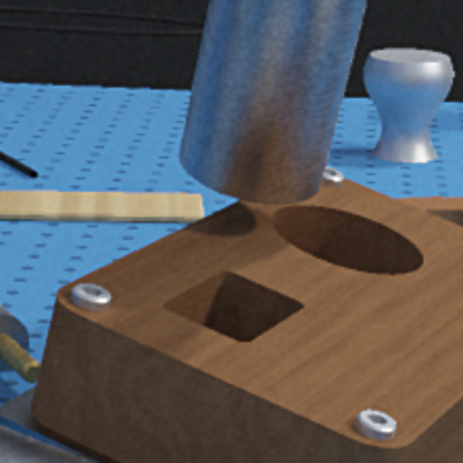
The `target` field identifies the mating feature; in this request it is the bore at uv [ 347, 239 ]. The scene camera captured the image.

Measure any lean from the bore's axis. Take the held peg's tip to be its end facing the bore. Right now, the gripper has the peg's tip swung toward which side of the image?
Right
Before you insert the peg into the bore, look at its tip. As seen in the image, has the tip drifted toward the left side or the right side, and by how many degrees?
The right side, 2 degrees
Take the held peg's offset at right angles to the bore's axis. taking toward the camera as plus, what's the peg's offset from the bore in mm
+4.6 mm
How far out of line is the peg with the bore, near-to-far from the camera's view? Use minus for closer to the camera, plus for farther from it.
-4.6 mm
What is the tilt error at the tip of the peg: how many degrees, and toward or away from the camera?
7° away from the camera
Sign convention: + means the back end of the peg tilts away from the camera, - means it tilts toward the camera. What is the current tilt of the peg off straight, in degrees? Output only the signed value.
-7
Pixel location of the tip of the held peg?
[250, 168]
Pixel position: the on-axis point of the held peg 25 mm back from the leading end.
[280, 33]
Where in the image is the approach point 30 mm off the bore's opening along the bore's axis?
[395, 78]
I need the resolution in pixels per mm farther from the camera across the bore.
2.0
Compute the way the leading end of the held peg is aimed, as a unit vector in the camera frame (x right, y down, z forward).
[-0.22, 0.79, 0.57]
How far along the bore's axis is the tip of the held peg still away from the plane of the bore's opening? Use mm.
9.0 mm
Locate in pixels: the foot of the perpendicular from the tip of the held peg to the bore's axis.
[361, 192]
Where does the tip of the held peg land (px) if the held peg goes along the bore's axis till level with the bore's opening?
[237, 216]
